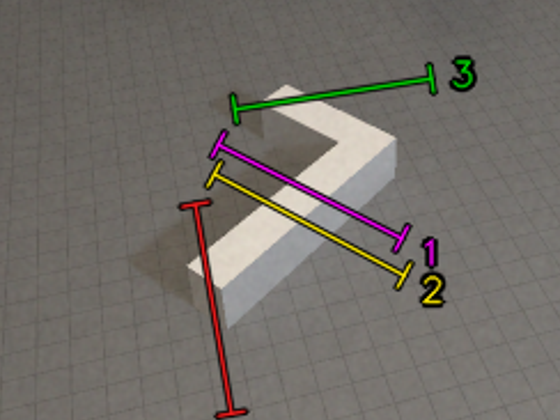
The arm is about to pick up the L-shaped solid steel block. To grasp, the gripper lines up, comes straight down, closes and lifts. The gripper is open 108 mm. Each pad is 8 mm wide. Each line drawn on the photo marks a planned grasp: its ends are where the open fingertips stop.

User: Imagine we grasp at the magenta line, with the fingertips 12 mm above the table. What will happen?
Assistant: It's held firmly, and lifts cleanly.
